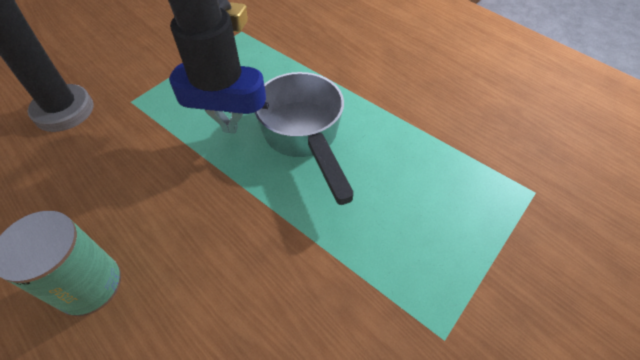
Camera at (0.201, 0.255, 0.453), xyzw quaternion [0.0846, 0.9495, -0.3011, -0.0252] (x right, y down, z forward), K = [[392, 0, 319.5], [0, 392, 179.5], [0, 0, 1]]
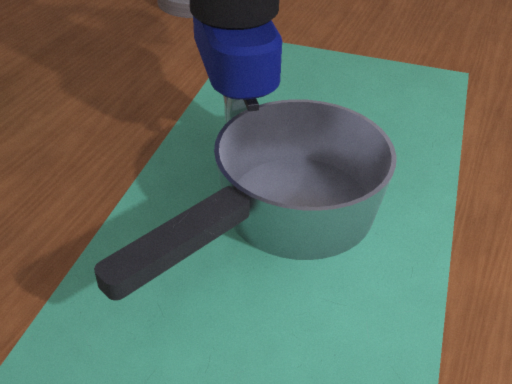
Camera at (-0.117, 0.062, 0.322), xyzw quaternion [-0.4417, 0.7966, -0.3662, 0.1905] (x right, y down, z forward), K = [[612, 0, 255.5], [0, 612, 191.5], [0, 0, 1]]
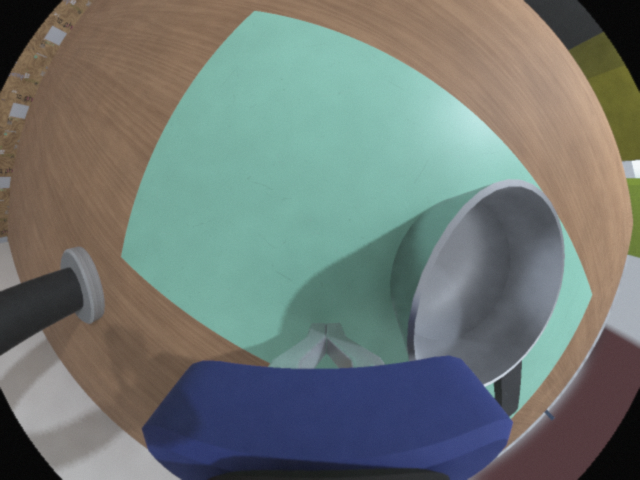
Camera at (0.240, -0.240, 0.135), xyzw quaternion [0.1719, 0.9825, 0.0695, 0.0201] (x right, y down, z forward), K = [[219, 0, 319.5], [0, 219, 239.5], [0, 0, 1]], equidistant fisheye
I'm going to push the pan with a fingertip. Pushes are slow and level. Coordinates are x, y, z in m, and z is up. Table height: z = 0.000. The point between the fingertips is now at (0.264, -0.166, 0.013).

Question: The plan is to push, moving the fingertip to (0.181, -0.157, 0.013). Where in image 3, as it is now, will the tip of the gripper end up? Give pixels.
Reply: (445, 299)

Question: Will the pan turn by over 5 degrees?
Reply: No.
